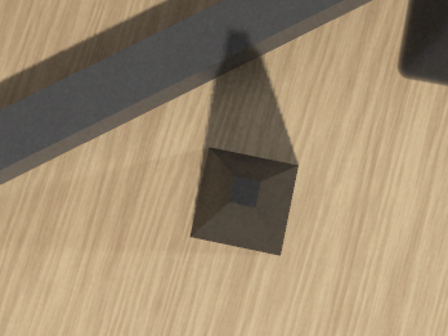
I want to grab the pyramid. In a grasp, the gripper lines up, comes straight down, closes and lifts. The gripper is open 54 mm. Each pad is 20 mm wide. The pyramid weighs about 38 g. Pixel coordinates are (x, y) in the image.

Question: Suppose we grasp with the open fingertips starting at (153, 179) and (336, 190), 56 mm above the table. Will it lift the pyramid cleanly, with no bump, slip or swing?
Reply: Yes.
